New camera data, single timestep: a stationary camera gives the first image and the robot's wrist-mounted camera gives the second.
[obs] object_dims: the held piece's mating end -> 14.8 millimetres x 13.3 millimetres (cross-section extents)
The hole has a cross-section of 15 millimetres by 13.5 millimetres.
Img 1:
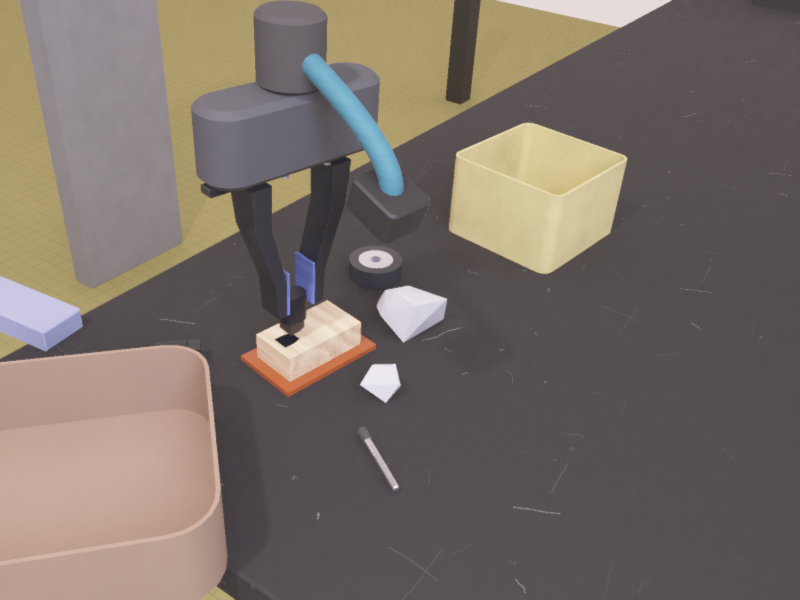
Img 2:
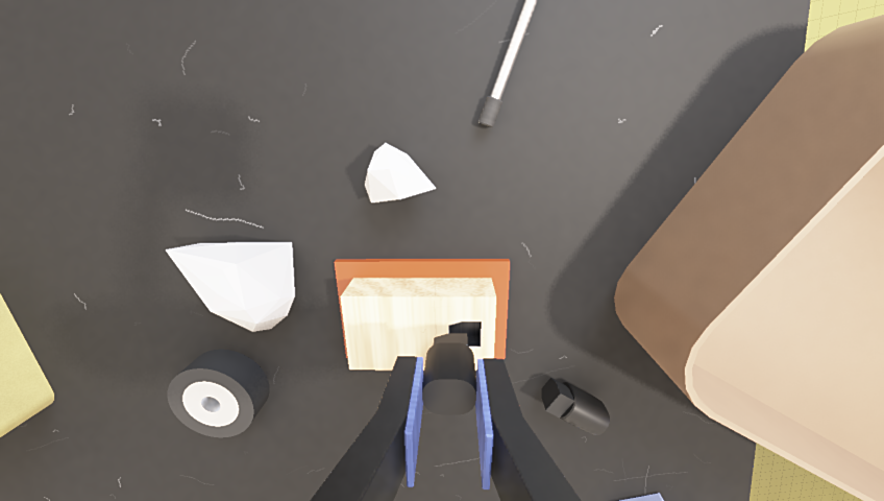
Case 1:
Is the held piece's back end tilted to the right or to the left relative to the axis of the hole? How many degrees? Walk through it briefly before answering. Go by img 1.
Tip at (292, 328)
30 mm back along its center line: (292, 295)
If it were straight, that would be at (292, 294)
The difference has a component of 0.9 px to the right
At about 1.39 px/mm, that's 0.9 / 1.39 = 0.6 mm
Its back end leans asin(0.6 / 30) = 1° that way, so its tip points to the left
So: right, 1°
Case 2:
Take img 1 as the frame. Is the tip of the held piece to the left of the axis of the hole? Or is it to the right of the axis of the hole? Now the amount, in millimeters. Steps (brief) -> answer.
Tip at (292, 328), hole at (287, 339)
Gap along the axis ≈ 6.4 mm
Pushed straight in, it lands at (292, 334)
Its miss has a component of 5.4 px to the right
Scale that way ≈ 1.35 px/mm
Offset = 5.4 / 1.35 = 4.0 mm
So: right, 4.0 mm
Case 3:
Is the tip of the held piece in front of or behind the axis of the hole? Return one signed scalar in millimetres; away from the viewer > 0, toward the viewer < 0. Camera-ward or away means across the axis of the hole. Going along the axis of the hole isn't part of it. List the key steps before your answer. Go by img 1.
Img 1: tip at (292, 328), hole at (287, 339)
Img 2: tip at (450, 346), hole at (465, 334)
Let g be the gap along the axis, d the offset away from img 1's camera, and s the offset to the right in img 1
s ≈ 4.0 mm
In img 1 it looks 8.6 mm out along the axis: 0.8 g + 0.6 d = 8.6
In img 2 it looks -6.8 mm across the axis (right is positive): -0.66 d - 0.75 s = -6.8
Solving: g = 6.4 mm, d = 5.8 mm
So: 5.8
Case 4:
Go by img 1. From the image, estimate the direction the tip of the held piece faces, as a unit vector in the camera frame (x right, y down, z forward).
[-0.08, 0.82, 0.57]
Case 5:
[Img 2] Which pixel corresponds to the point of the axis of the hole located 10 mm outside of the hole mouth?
(465, 346)
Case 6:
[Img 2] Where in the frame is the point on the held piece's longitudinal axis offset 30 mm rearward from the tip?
(449, 392)
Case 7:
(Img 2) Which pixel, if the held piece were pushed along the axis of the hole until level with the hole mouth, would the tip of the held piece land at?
(450, 338)
